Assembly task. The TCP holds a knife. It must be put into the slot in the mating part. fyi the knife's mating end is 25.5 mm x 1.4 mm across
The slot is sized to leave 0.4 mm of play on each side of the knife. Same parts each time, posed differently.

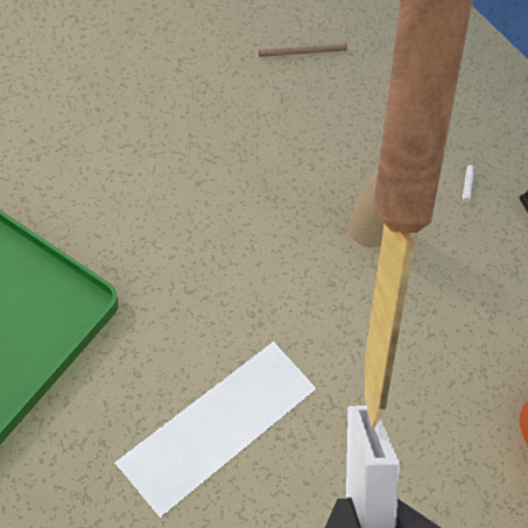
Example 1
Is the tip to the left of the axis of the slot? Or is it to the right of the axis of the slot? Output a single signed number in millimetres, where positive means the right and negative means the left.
-0.5
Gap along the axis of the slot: 3.5 mm

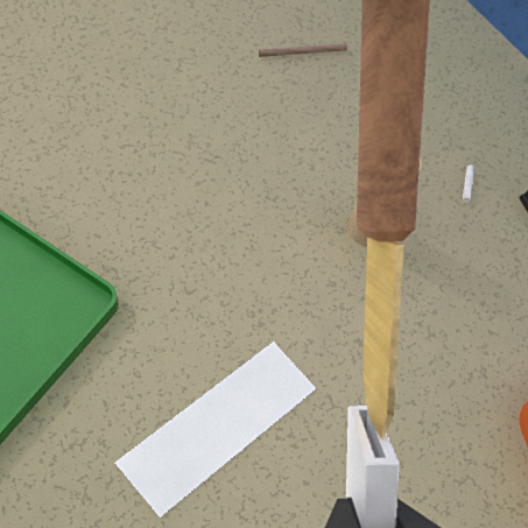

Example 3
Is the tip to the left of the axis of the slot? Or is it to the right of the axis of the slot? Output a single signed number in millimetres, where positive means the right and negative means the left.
0.9
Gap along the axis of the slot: 0.1 mm
